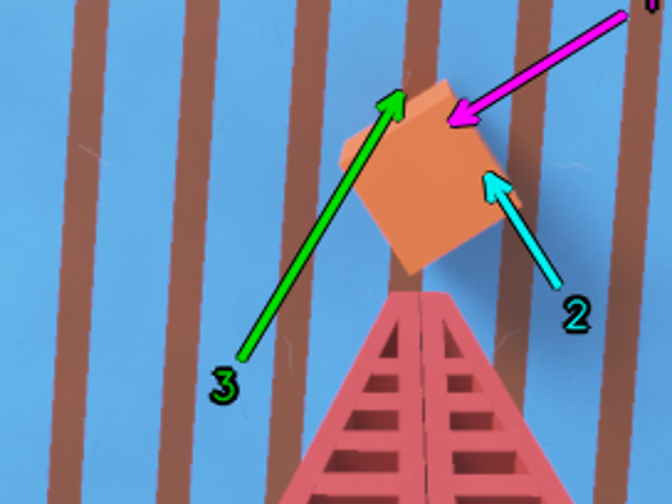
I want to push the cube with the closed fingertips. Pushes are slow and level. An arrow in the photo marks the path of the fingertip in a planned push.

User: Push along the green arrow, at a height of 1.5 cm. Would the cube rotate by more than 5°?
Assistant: Yes.
